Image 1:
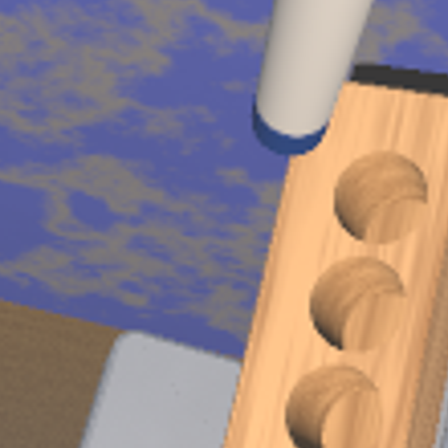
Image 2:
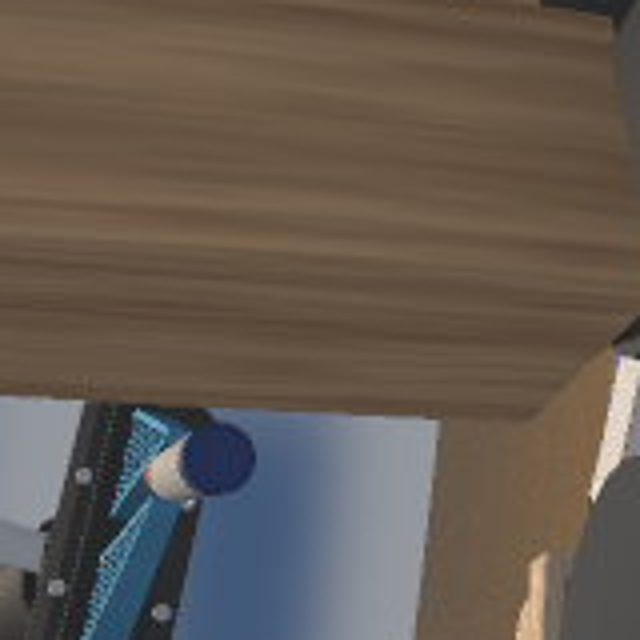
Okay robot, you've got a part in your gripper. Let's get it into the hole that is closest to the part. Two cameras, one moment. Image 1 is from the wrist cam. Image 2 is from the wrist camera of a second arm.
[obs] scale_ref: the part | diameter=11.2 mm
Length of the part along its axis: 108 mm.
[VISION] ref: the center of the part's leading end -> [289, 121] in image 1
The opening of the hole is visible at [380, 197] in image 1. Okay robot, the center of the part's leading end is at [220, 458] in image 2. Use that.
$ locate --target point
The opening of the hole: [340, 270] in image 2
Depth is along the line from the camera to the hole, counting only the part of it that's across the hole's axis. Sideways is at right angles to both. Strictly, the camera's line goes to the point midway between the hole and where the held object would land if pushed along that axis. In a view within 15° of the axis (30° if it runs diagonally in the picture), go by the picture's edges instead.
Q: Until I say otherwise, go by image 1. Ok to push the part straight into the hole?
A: Not yet. Tilt the part's rear end 18° left, pivoting on its leading end. Shift the part 4.9 mm right and 3.5 mm up in the image. Then slide it straight in.
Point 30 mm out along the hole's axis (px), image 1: [351, 147]
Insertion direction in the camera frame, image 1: [0.14, 0.27, 0.95]
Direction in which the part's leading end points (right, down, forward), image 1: [-0.16, 0.26, 0.95]
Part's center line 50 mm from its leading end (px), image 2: [186, 470]
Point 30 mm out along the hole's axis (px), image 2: [283, 372]
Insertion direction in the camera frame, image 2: [0.14, -0.41, -0.90]
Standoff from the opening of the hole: 54.0 mm
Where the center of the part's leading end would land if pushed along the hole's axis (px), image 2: [305, 298]
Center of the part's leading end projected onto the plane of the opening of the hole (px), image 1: [354, 216]

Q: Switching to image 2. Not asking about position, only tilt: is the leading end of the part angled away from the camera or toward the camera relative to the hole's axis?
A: Toward
